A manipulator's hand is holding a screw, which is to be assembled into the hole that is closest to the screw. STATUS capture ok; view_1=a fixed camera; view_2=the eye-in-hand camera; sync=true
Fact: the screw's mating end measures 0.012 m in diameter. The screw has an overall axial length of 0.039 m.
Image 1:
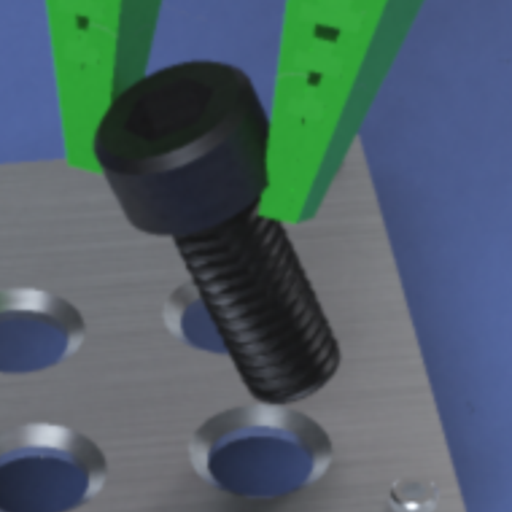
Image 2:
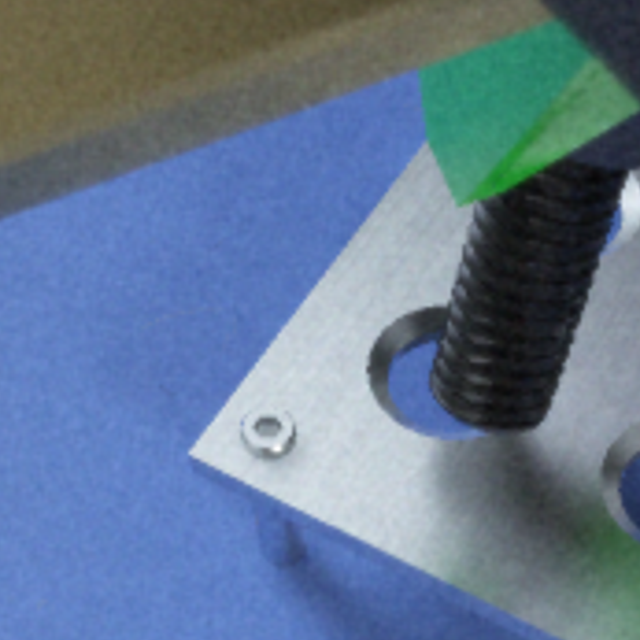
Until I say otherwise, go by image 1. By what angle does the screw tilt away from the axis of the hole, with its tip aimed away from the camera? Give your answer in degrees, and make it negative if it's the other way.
1.2
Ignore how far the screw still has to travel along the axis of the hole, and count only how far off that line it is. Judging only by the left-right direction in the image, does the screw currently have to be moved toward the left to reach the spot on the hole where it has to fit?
Yes
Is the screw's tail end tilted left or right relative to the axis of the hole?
left
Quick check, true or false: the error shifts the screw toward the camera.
False
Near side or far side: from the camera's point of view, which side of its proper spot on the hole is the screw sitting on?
Far side
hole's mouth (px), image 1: [260, 450]
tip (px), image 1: [294, 370]
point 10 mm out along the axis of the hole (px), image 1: [260, 382]
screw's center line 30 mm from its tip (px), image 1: [199, 172]
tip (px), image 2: [488, 397]
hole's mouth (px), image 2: [449, 371]
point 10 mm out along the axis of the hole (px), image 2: [453, 304]
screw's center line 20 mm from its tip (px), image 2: [545, 207]
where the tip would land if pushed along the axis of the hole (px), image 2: [485, 434]
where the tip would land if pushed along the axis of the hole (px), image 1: [294, 410]
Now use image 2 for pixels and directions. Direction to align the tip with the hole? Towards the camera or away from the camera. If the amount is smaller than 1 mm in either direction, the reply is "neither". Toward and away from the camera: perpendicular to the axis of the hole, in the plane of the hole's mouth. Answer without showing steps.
away
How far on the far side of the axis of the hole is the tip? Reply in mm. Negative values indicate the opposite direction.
-7
